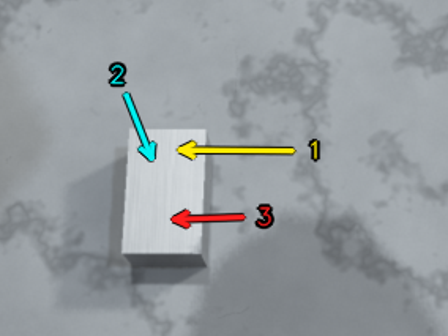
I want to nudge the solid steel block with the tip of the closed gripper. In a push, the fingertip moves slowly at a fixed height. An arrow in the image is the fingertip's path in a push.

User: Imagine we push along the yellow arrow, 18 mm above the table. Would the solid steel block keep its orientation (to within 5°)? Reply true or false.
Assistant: false
